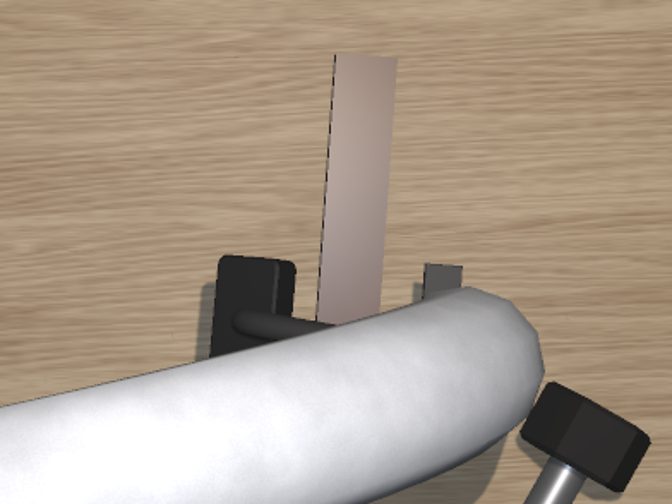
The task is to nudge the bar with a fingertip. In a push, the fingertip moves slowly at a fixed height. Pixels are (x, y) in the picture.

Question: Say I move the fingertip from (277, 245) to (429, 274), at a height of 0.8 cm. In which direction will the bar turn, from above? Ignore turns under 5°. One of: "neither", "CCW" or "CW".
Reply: CCW

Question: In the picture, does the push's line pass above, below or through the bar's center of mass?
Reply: Below it
